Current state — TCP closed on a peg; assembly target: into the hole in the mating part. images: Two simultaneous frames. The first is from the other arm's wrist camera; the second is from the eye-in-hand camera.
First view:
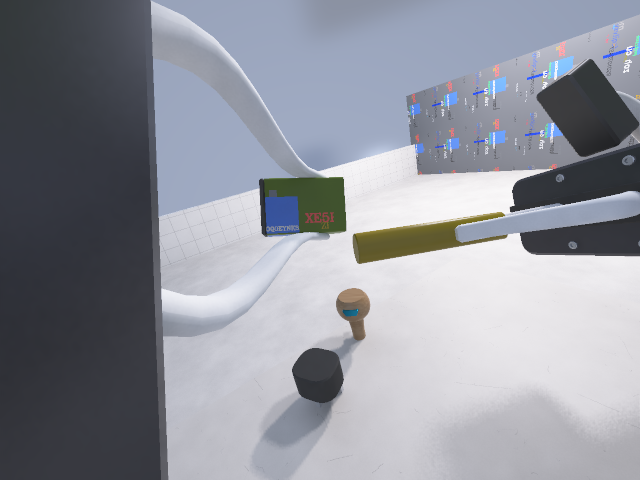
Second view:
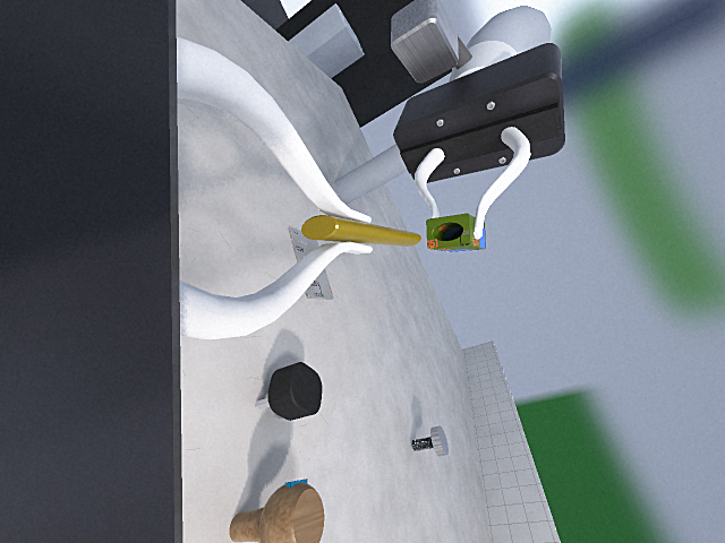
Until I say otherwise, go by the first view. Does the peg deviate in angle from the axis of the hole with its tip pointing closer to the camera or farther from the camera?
Closer
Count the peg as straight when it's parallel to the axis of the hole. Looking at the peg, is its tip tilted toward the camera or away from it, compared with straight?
toward
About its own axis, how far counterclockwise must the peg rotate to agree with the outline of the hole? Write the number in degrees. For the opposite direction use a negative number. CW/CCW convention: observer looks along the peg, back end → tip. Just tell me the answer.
0
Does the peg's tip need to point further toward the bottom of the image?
No
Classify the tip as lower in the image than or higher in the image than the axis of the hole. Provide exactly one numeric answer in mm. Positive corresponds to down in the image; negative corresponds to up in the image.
20
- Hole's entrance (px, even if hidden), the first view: (340, 206)
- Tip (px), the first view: (355, 249)
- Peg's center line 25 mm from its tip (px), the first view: (402, 241)
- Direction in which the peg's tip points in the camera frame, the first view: [-0.97, 0.15, -0.20]
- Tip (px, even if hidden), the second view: (408, 239)
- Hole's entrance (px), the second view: (447, 231)
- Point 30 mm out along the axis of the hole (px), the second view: (426, 225)
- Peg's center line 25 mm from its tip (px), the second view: (391, 237)
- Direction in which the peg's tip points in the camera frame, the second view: [0.48, -0.05, 0.88]
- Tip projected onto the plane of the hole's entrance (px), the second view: (413, 240)
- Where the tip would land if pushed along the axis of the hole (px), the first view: (342, 249)
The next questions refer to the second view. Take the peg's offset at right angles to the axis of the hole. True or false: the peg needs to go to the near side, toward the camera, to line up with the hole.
True
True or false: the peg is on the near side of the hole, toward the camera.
False
